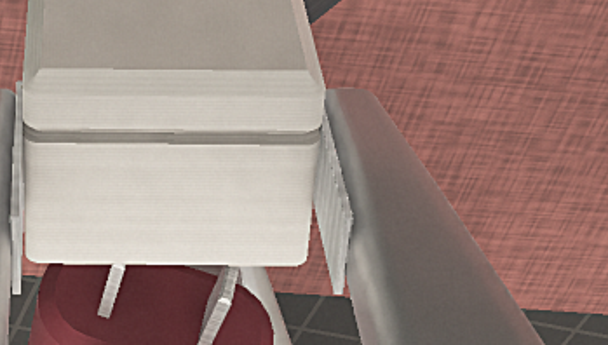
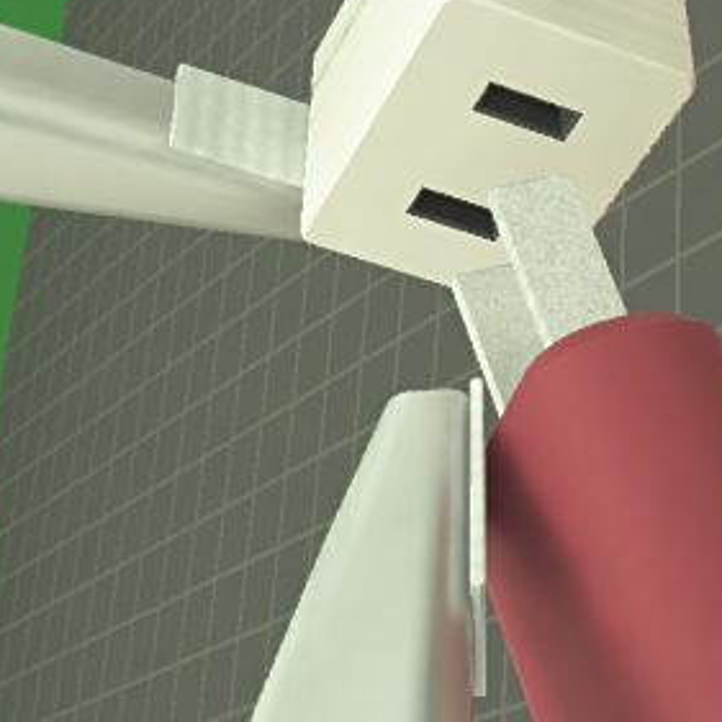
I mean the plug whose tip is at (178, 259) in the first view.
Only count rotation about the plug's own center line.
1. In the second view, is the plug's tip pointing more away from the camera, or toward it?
away

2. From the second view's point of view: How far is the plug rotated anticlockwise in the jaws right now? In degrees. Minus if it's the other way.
-14

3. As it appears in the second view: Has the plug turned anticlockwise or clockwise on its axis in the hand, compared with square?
clockwise

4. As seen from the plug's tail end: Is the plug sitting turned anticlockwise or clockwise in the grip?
clockwise
